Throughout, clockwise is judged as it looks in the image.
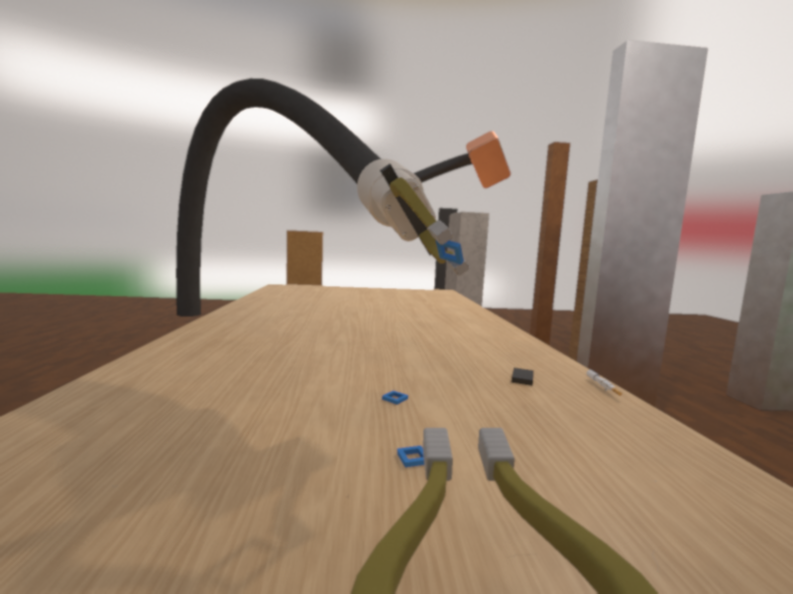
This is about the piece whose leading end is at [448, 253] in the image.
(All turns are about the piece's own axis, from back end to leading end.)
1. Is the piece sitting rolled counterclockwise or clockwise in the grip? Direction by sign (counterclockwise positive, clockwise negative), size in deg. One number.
-16.4
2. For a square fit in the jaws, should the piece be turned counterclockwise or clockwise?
Counterclockwise
